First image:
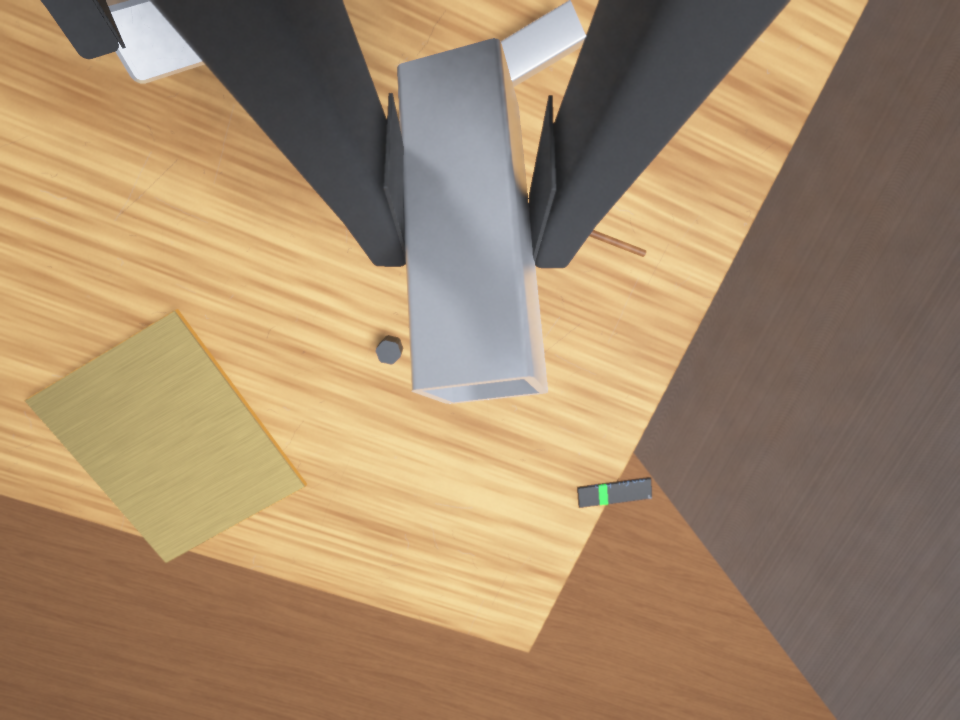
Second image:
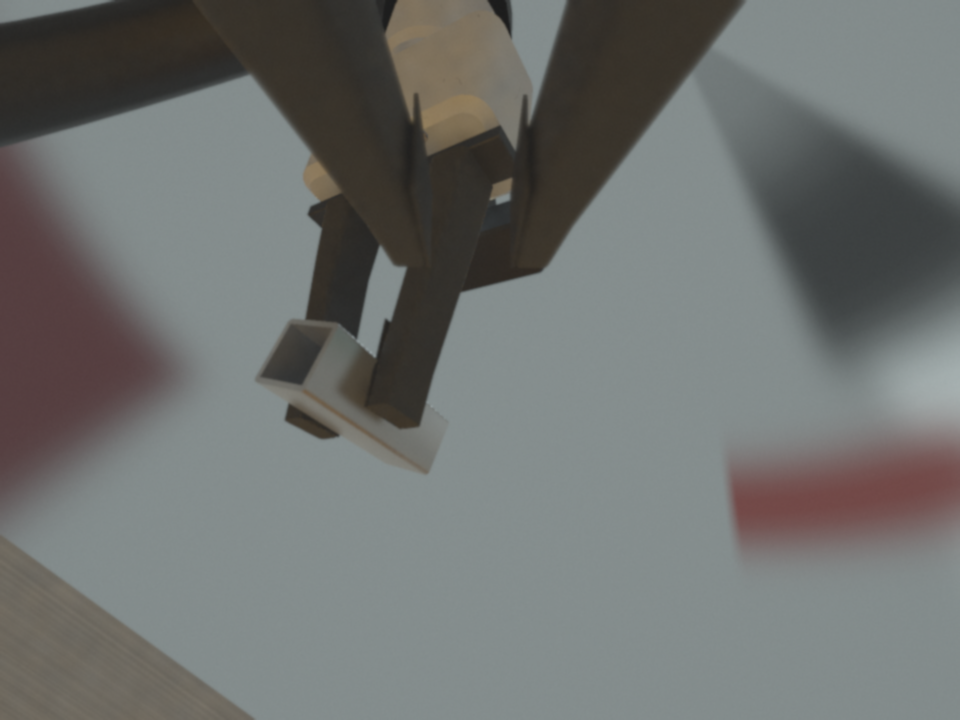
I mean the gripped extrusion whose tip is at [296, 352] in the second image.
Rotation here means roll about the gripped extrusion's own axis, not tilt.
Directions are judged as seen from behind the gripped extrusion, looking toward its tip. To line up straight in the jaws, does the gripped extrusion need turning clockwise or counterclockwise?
clockwise
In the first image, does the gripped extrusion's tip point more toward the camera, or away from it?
away
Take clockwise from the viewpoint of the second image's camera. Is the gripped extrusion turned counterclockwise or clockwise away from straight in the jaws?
clockwise
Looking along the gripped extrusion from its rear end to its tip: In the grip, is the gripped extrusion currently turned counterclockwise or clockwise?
counterclockwise
